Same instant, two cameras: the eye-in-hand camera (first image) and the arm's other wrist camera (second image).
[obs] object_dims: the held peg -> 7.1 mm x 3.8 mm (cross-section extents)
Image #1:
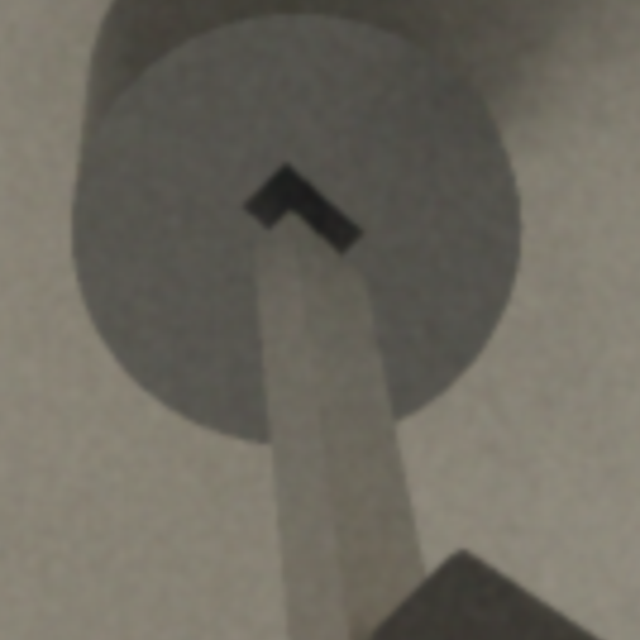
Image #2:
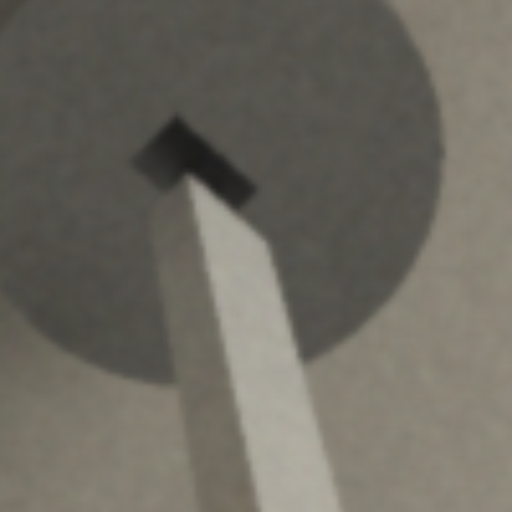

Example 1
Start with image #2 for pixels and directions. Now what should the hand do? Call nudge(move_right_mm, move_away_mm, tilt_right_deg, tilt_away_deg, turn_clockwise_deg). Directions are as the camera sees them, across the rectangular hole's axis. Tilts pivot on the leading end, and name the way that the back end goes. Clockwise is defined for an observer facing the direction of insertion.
nudge(-0.1, -0.2, 0, 0, 0)
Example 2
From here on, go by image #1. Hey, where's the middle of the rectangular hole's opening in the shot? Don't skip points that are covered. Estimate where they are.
(303, 219)
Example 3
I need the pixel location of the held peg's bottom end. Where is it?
(308, 261)
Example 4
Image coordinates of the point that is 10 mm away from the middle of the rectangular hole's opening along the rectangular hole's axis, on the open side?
(310, 264)
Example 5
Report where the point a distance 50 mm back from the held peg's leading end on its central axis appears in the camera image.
(355, 575)
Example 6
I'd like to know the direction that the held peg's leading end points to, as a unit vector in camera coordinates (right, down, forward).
[0.02, -0.18, 0.98]
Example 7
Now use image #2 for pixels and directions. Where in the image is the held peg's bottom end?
(207, 228)
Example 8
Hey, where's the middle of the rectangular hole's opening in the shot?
(194, 176)
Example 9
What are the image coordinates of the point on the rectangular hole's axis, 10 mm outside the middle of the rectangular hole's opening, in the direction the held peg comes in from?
(205, 226)
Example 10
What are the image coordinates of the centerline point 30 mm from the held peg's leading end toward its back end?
(250, 420)
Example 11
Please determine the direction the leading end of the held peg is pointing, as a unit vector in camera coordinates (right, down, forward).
[-0.03, -0.22, 0.98]
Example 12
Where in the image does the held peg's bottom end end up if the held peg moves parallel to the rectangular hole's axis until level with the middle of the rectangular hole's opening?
(196, 178)
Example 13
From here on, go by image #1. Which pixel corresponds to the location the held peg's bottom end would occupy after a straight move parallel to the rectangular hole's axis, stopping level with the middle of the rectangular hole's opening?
(301, 217)
